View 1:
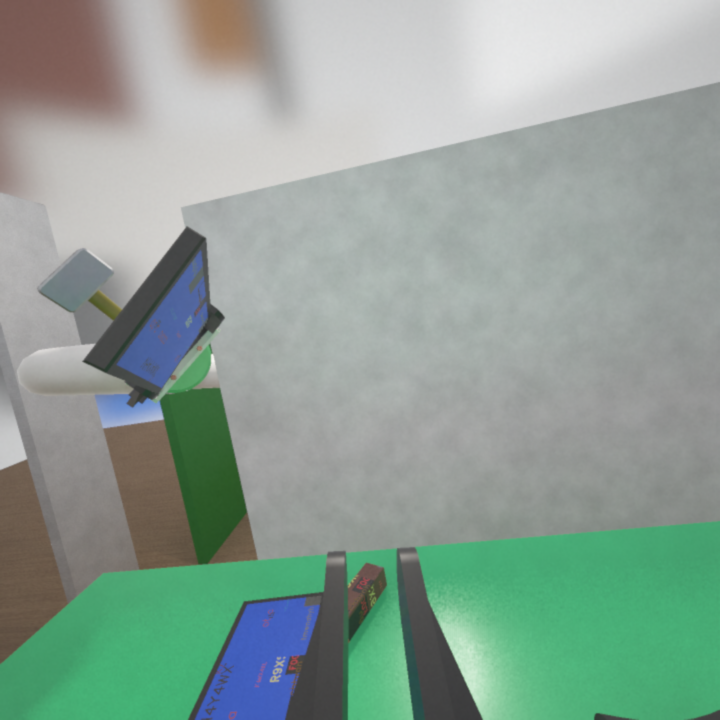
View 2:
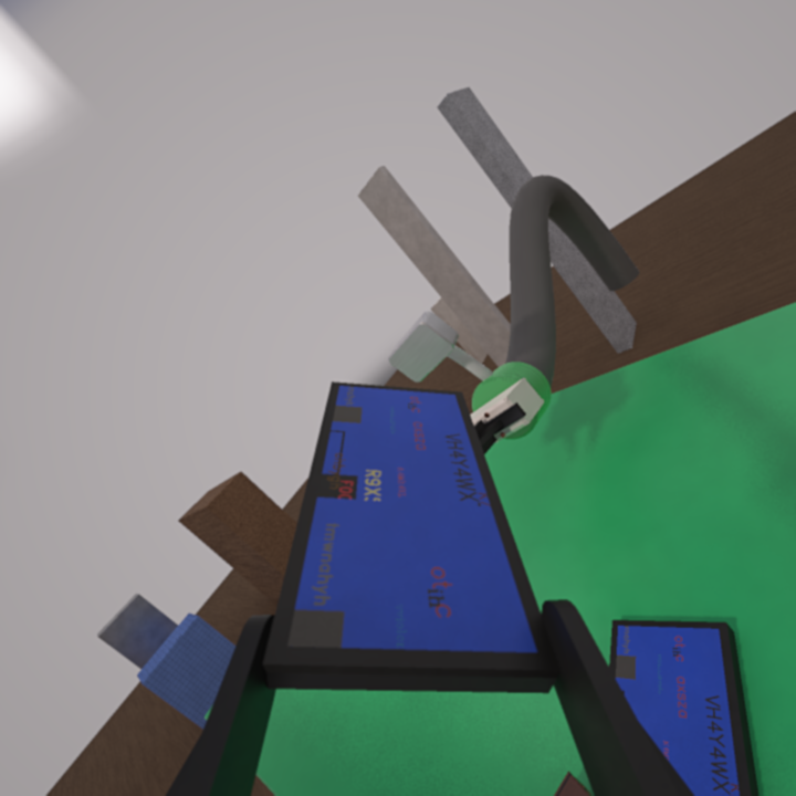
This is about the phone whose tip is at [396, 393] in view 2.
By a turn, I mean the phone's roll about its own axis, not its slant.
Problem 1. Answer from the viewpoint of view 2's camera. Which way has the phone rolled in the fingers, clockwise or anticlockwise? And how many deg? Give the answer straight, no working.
Clockwise, 8°
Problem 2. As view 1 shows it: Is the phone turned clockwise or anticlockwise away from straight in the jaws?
Anticlockwise
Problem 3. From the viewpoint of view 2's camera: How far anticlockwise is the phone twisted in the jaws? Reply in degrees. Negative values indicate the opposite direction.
-8
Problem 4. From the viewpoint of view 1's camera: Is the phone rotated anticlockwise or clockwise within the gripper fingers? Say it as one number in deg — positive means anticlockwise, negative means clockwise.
8
